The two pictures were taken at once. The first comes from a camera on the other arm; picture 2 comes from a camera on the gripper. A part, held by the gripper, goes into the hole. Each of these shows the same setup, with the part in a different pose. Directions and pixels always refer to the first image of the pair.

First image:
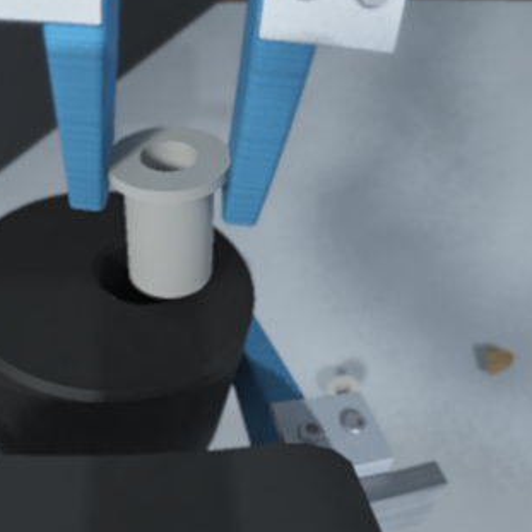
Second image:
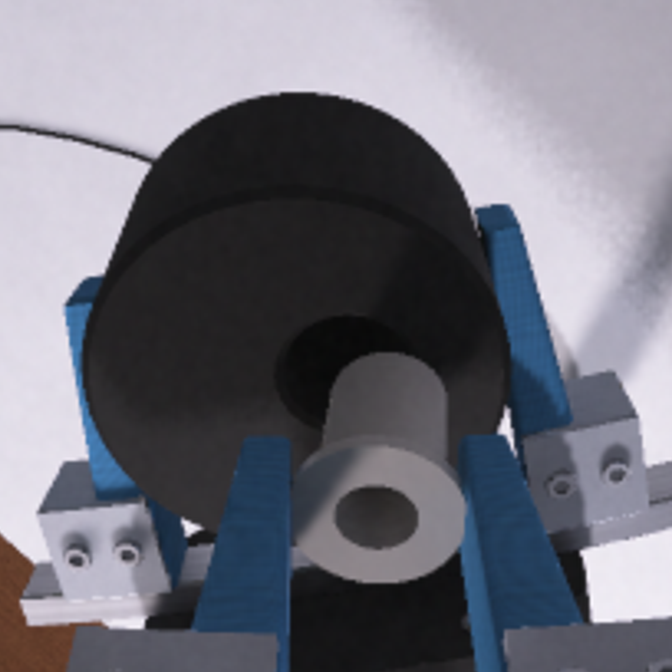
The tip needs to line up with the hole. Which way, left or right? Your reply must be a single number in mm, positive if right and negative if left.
-5

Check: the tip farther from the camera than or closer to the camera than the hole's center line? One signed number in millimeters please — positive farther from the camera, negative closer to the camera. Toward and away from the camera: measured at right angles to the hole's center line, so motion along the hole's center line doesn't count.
-2

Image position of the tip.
(170, 268)

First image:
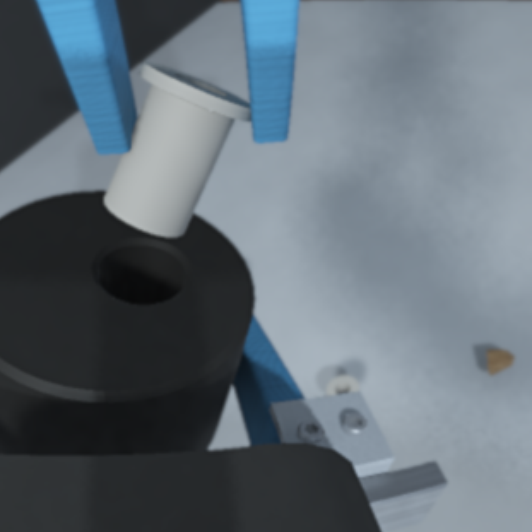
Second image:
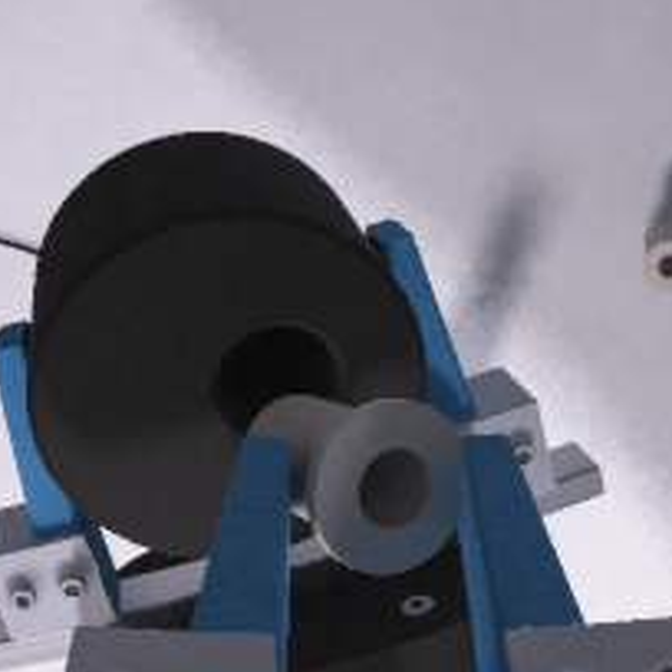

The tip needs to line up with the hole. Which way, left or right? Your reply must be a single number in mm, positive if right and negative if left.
0

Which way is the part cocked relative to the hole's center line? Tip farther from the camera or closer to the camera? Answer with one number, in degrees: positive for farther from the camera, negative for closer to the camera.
-17

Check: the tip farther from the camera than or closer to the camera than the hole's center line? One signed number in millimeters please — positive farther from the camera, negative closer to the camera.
-2

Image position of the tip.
(144, 214)

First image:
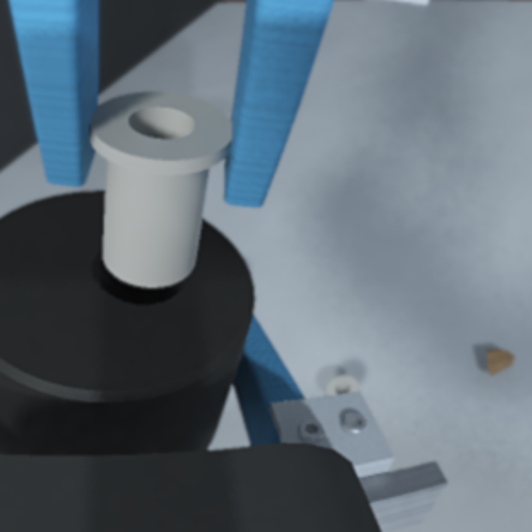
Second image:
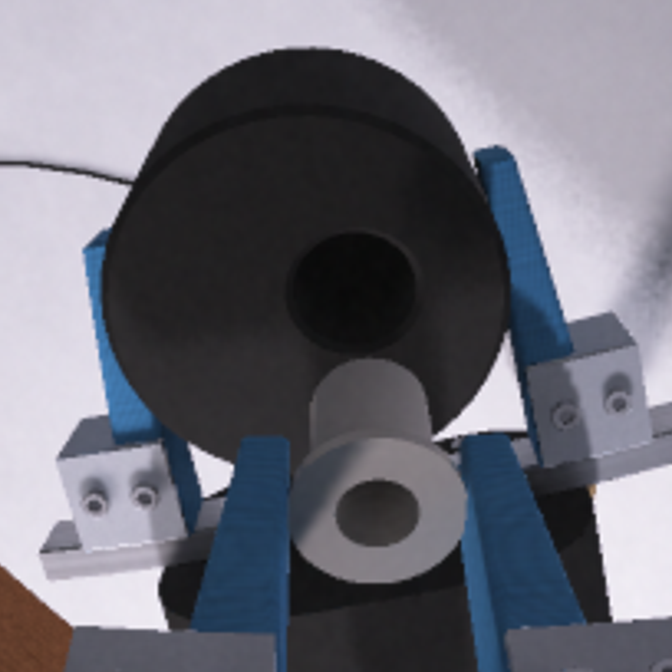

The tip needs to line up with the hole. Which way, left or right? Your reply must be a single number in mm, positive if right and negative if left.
-1

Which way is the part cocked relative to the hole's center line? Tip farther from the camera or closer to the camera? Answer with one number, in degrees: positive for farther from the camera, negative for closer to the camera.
0

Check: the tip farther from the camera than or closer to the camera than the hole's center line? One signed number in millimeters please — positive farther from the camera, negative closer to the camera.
-10

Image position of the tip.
(149, 255)
